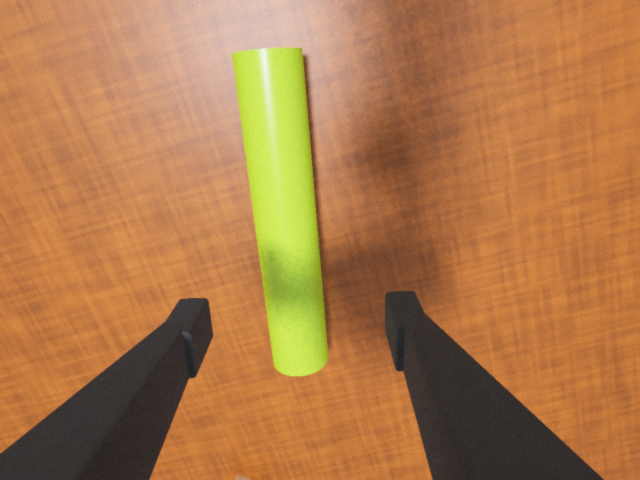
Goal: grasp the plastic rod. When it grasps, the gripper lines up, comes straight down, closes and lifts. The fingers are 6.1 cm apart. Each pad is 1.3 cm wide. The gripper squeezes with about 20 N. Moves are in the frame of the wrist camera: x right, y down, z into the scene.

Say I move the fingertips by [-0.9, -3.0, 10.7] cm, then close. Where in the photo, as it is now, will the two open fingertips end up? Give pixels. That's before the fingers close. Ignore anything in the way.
[240, 236] and [342, 232]

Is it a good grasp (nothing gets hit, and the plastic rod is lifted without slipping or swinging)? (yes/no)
no
